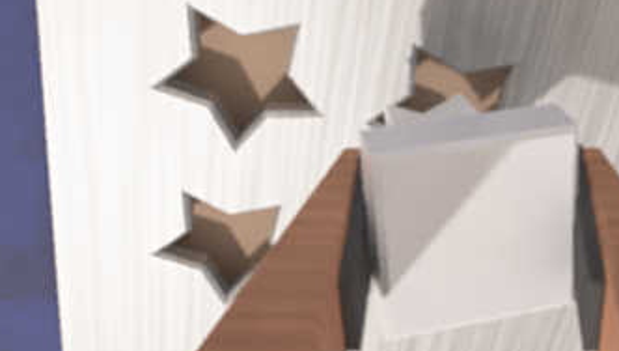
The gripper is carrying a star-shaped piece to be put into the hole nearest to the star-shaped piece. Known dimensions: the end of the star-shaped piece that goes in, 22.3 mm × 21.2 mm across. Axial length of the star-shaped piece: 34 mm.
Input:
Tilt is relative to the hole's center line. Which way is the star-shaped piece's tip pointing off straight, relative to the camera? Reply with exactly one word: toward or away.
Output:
away
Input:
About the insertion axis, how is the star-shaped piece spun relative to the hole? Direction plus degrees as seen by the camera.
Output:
CCW 11°
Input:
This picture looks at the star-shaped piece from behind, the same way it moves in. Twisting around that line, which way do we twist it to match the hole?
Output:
Clockwise.
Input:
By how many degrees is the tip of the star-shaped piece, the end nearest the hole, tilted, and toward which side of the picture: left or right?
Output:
16° to the left
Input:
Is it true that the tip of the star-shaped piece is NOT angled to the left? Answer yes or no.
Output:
no
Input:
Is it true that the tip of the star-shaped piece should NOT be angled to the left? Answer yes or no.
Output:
yes
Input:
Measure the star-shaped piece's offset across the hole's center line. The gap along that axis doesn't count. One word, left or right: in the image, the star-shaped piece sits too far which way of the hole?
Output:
left
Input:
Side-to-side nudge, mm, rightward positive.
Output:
5 mm
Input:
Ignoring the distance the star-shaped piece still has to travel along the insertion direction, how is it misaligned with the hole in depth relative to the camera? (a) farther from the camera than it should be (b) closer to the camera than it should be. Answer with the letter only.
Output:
a
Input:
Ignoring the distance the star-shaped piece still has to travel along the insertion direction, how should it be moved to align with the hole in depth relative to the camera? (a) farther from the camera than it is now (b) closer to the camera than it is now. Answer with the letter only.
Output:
b
